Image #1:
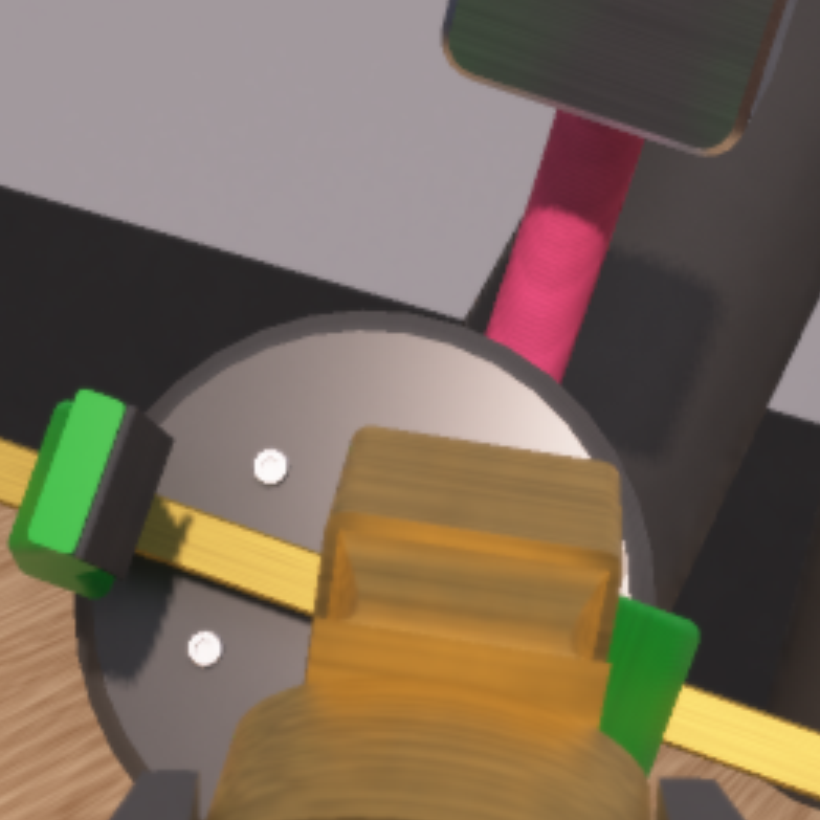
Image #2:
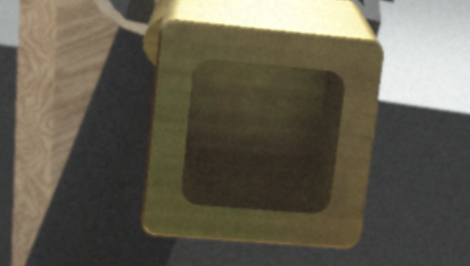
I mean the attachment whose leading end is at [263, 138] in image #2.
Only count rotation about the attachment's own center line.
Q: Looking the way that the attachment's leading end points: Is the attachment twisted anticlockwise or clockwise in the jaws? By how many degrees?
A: 7.0 deg clockwise
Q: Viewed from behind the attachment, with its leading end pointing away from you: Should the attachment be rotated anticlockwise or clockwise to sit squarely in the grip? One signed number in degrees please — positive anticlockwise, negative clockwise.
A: +7.0
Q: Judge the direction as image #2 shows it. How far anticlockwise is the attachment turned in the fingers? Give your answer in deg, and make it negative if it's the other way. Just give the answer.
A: +7.0
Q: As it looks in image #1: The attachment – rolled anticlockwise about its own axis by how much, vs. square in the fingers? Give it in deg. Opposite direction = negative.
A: -7.0
